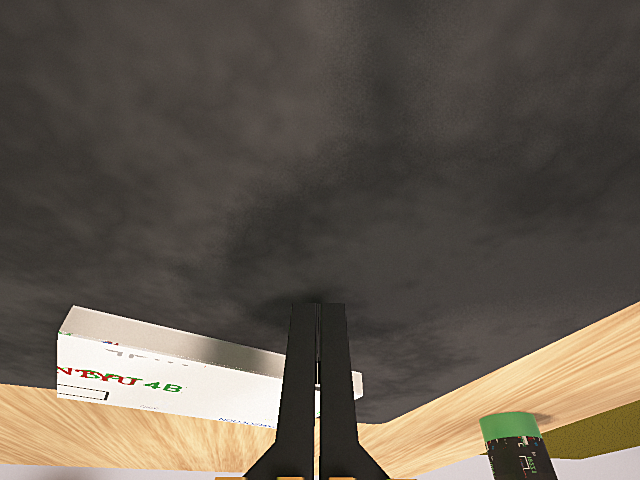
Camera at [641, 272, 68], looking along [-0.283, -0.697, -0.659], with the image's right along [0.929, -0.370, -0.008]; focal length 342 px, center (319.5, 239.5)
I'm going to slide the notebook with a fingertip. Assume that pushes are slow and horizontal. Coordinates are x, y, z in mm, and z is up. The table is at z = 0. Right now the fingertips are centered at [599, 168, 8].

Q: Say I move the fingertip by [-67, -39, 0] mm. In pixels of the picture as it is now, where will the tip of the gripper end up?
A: [223, 377]

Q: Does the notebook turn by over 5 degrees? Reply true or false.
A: false

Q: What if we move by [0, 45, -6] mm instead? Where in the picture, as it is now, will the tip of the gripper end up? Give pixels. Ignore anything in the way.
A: [260, 226]

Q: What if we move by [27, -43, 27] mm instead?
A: [426, 421]
